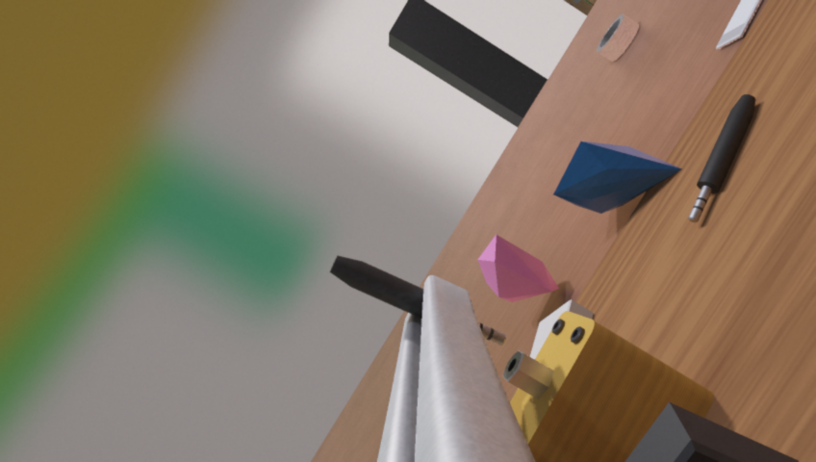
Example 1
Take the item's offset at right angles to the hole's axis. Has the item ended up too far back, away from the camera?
Yes
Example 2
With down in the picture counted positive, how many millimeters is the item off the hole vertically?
-5 mm
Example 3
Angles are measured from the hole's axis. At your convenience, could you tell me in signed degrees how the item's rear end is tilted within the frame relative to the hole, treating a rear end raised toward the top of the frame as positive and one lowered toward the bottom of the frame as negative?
-6.2°
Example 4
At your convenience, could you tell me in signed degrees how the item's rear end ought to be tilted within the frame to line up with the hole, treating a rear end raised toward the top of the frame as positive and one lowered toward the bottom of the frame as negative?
+6.2°
